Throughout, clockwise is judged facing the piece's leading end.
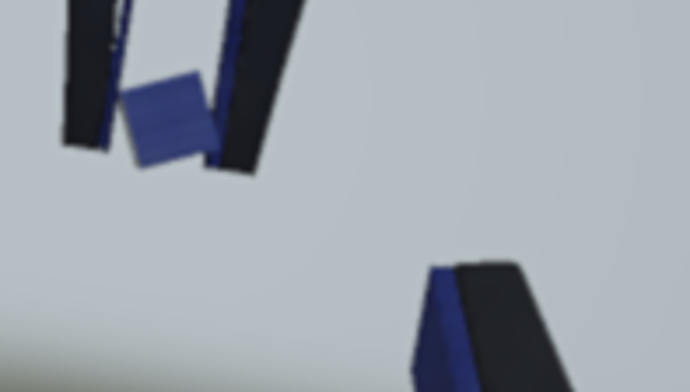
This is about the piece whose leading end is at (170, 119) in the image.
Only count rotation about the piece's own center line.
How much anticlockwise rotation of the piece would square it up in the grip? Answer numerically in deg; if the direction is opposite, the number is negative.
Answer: -24
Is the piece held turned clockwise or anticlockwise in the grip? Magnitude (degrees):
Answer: anticlockwise, 24°
